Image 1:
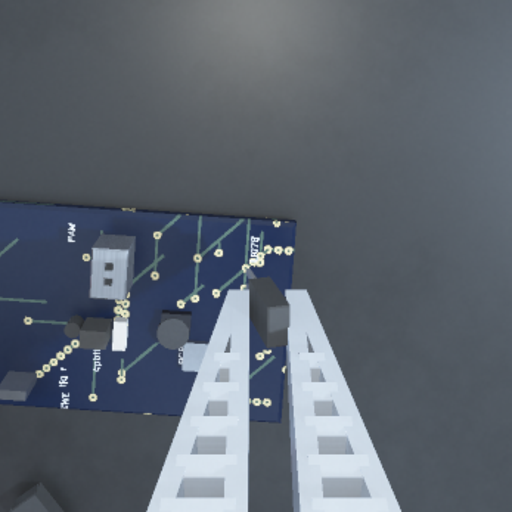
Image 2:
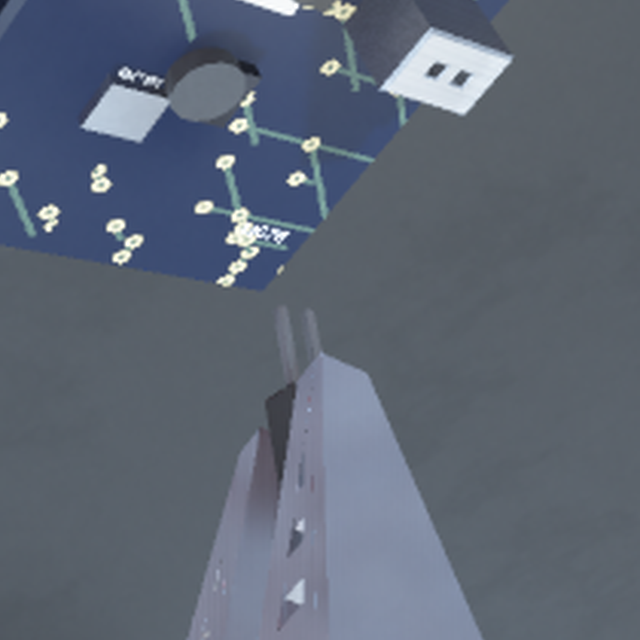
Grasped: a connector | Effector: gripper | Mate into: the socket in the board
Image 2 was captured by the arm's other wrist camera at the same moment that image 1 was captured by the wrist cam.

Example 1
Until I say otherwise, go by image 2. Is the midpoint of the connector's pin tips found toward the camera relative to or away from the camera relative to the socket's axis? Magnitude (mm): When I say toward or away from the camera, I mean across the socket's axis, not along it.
away, 19.2 mm
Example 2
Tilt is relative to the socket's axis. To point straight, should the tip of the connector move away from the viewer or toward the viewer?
away
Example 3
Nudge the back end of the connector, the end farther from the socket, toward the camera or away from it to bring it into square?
Toward the camera
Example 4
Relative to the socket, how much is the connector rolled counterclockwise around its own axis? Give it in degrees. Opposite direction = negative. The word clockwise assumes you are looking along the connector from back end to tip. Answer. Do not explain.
+4
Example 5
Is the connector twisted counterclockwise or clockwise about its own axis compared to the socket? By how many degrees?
counterclockwise, 4 deg
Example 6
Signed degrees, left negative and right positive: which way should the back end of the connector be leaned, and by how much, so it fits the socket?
+13°
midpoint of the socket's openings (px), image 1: [108, 274]
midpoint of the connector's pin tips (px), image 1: [247, 278]
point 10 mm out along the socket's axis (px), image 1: [98, 293]
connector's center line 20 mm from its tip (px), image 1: [274, 320]
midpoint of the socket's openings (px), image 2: [449, 75]
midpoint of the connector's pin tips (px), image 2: [293, 310]
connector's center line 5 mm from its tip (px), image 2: [302, 356]
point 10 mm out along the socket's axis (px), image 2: [496, 149]
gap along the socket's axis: 2.4 mm
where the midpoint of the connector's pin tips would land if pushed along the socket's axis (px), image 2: [285, 291]
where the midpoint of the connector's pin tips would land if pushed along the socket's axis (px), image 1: [247, 274]
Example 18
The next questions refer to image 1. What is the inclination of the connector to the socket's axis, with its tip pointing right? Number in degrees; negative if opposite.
-15
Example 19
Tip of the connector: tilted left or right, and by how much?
Left by 15°
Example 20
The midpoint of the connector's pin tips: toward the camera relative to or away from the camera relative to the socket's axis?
toward
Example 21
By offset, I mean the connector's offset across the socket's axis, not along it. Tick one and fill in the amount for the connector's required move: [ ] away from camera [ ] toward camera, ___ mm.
Away from camera, 8.7 mm
